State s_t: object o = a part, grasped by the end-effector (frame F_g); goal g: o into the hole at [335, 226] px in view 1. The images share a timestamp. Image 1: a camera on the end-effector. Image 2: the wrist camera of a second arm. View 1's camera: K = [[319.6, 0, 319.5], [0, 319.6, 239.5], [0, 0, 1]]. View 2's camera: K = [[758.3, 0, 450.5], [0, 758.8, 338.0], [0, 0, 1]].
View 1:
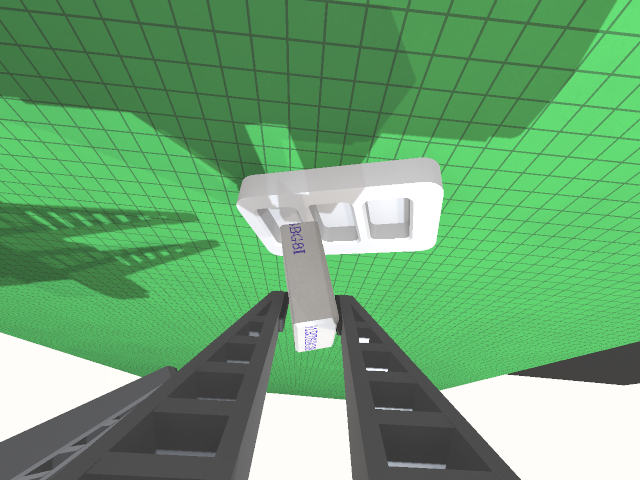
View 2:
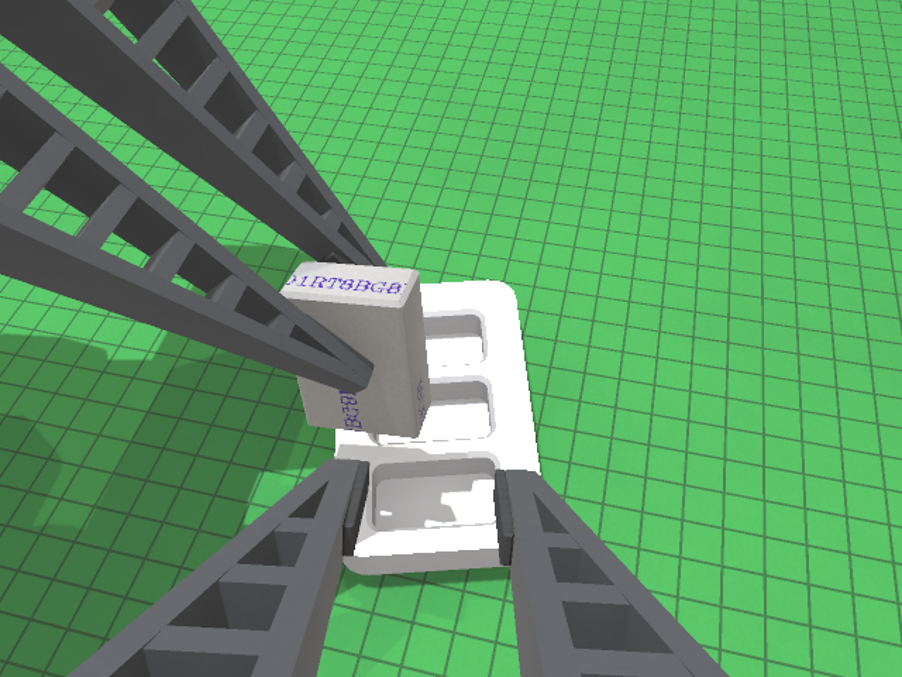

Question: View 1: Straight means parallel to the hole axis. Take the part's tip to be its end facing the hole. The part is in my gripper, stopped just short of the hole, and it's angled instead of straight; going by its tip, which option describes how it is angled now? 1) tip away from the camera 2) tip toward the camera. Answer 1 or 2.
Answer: 1

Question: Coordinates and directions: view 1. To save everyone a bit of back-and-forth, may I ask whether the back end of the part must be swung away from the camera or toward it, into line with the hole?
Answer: Away

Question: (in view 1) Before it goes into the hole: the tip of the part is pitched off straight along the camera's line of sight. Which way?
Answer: Away from the lens

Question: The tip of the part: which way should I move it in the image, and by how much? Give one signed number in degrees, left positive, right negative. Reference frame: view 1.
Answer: -14.3°

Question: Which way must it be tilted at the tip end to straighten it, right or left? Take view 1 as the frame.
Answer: right

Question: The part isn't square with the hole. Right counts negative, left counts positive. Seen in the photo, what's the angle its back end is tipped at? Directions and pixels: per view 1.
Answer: -14.3°

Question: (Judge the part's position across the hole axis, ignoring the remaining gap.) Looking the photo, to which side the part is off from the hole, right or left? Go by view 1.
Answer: Left

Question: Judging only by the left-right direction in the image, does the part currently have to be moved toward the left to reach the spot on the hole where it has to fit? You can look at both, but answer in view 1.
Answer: No

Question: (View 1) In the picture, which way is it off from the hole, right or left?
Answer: left

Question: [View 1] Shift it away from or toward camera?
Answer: Away

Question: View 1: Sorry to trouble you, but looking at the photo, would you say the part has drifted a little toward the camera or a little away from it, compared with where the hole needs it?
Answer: toward

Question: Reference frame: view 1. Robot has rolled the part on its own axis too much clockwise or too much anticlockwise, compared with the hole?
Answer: clockwise

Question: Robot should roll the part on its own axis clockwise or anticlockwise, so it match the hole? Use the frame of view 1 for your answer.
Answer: anticlockwise

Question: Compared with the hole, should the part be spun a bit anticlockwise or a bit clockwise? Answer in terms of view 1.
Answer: anticlockwise
